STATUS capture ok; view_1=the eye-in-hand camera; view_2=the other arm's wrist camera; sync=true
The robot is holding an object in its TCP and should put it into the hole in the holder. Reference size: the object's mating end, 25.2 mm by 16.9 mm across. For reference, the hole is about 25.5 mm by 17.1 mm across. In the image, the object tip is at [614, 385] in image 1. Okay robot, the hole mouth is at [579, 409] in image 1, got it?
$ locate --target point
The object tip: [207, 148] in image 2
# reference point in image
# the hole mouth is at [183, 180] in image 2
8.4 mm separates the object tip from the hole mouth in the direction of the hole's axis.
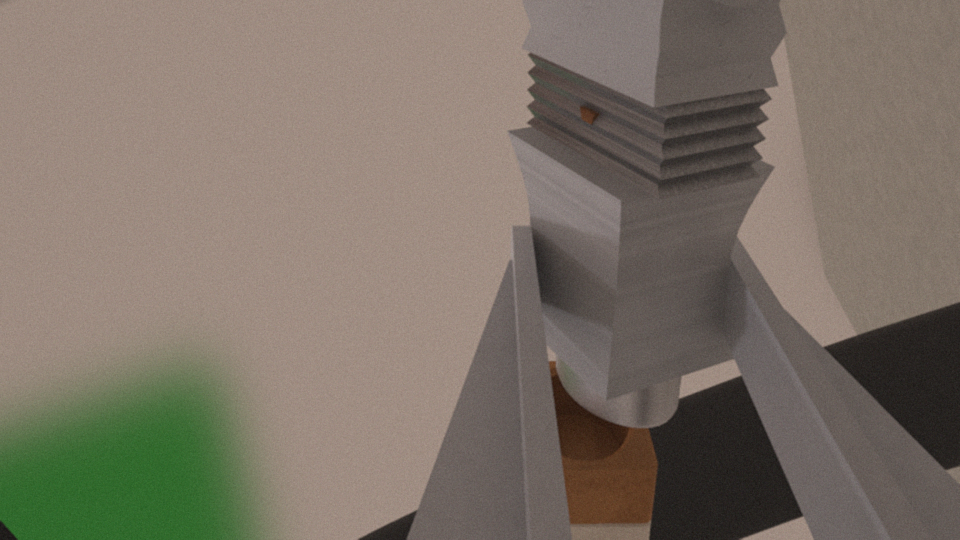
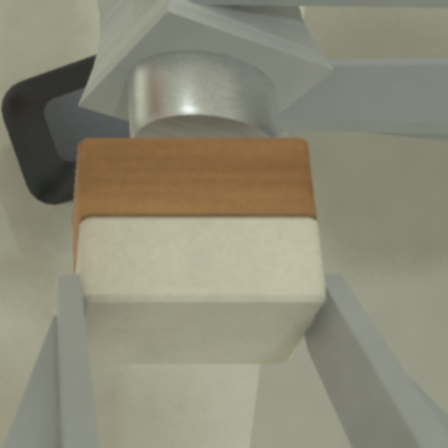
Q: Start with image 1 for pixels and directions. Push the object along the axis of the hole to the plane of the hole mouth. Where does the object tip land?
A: [611, 426]
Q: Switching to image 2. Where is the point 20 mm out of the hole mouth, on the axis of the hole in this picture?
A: [175, 64]
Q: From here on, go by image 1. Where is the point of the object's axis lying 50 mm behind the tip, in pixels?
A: [638, 89]
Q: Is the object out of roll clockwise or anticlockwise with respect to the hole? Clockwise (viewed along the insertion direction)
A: Anticlockwise
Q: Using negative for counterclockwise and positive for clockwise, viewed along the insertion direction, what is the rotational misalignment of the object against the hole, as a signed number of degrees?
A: -27°
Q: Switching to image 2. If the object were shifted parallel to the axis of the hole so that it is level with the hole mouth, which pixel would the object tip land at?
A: [211, 197]
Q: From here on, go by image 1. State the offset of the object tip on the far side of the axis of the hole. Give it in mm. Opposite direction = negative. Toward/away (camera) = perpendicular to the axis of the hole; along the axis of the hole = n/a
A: -4.0
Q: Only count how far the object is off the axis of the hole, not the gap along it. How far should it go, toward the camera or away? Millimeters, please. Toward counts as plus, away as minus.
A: -4.0 mm
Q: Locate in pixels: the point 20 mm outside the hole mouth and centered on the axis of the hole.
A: [585, 310]
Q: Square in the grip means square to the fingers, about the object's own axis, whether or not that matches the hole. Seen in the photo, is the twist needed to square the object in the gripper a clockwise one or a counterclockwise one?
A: It's a clockwise twist.
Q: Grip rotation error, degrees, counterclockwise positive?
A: +27°
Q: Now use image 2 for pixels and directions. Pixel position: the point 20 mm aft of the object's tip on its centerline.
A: [198, 39]
